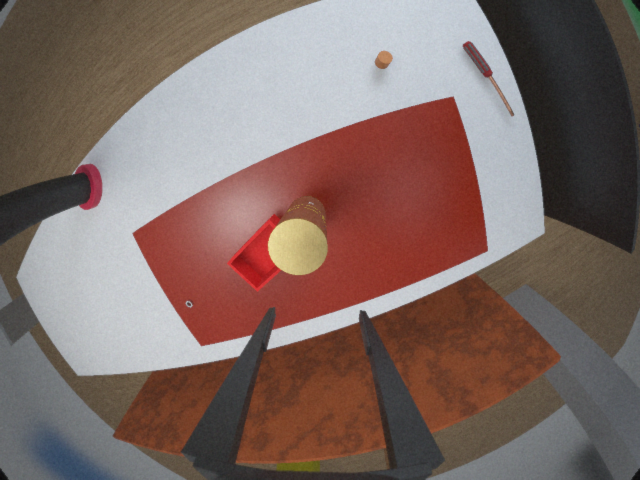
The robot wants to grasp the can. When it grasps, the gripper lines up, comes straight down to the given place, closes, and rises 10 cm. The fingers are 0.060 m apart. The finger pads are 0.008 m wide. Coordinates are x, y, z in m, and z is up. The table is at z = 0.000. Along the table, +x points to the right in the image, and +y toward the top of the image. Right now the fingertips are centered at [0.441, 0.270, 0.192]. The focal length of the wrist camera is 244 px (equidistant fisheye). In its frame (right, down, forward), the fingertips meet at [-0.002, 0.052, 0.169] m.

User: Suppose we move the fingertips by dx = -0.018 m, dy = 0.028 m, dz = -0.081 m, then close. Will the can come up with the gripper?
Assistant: Yes
